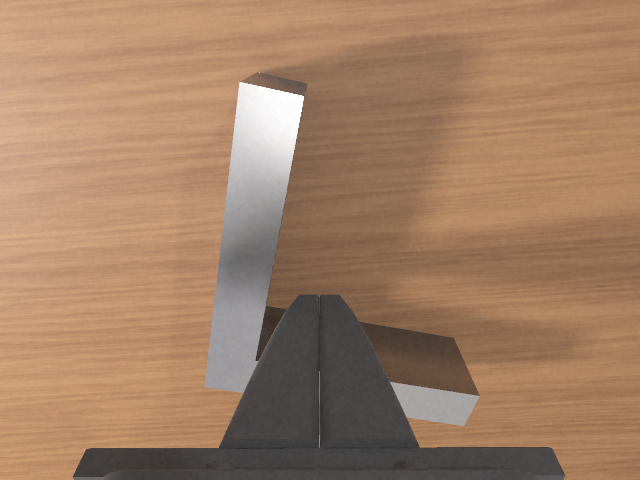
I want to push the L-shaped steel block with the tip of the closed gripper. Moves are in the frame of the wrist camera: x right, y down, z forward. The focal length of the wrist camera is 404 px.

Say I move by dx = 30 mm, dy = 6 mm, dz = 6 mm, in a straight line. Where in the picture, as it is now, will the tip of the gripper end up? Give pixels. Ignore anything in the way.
[414, 320]

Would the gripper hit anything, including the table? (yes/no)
no

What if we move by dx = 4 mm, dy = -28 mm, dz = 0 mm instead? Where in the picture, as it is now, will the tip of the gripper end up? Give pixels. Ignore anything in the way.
[332, 212]

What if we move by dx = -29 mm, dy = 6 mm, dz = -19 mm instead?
[207, 339]
